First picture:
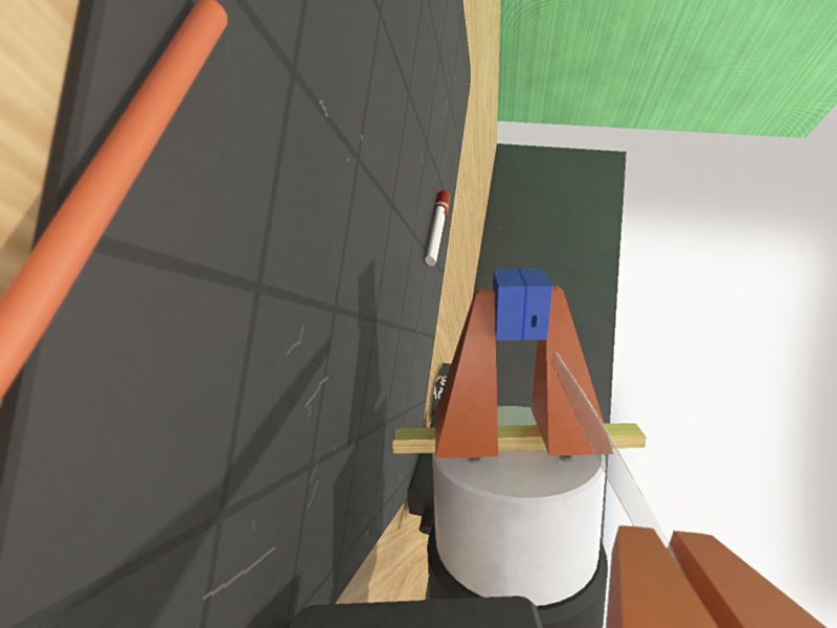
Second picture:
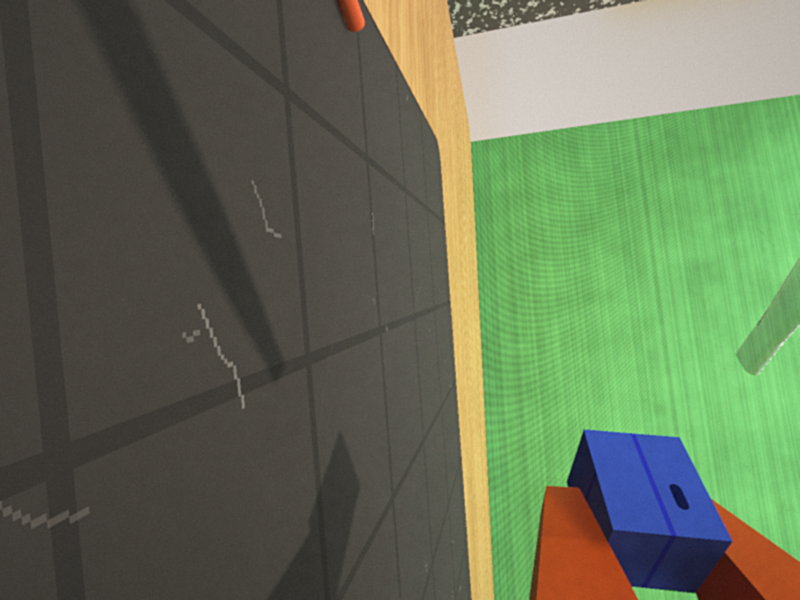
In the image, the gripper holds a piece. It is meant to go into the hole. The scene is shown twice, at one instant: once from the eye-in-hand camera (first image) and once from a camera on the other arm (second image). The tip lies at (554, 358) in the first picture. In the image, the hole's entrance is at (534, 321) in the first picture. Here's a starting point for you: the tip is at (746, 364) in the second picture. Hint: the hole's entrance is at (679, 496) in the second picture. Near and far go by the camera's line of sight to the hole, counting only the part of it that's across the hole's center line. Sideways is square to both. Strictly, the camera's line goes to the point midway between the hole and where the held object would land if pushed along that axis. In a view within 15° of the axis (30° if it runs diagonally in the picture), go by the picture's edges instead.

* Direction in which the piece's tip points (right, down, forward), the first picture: [-0.07, -0.48, 0.87]
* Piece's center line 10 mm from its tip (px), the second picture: (790, 306)
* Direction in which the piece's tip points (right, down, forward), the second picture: [-0.10, 0.80, 0.60]
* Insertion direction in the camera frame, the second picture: [-0.01, 0.84, 0.55]
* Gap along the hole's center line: 27 mm
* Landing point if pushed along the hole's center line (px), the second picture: (678, 487)
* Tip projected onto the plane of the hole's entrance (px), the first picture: (536, 316)
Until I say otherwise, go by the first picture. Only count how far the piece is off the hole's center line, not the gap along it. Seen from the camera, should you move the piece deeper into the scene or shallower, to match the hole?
Deeper
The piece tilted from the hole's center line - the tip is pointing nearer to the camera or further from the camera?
Nearer
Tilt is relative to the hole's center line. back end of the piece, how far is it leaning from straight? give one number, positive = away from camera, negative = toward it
+5°
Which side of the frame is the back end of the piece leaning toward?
Right
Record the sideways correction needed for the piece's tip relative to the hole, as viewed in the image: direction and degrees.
Right, 4°
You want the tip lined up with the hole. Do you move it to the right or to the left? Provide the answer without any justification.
Left
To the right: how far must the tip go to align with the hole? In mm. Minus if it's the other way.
-1
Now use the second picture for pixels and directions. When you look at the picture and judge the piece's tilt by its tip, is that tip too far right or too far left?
The tip is too far left.
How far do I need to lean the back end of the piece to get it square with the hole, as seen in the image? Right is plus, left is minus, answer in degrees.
-6°
